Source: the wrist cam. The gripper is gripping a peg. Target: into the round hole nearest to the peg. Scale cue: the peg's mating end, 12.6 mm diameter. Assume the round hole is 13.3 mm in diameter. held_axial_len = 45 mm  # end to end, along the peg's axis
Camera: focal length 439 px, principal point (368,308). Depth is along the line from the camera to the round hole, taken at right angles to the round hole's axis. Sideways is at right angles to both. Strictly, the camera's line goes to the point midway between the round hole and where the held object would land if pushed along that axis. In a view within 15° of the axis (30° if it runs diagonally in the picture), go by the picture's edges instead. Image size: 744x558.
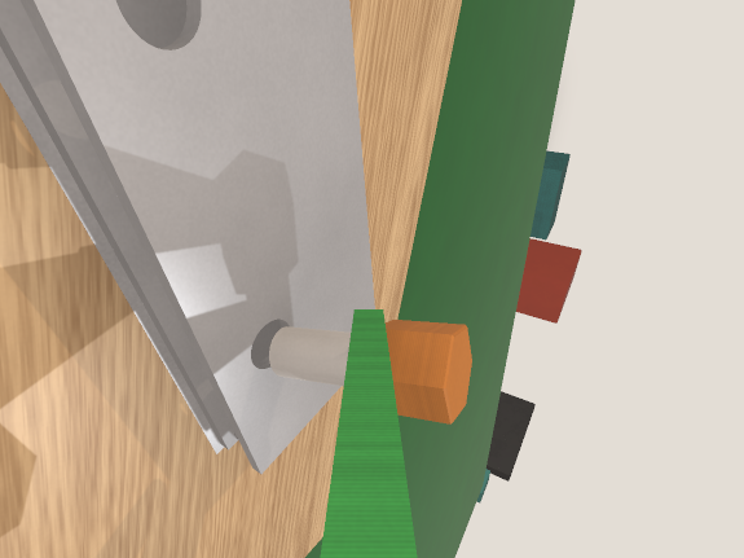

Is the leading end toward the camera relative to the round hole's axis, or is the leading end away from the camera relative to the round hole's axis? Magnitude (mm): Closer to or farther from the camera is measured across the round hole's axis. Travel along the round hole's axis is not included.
Away, 3.2 mm
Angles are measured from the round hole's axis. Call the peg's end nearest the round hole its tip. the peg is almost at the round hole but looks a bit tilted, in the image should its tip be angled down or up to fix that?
its tip should be angled up.
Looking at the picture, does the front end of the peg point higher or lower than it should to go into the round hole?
lower
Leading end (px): (283,351)
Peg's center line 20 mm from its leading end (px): (353,359)
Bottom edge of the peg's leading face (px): (277,373)
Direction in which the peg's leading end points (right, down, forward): [-0.89, -0.05, 0.45]
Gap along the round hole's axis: 1.8 mm
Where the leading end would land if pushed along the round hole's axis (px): (278,348)
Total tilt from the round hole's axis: 17°
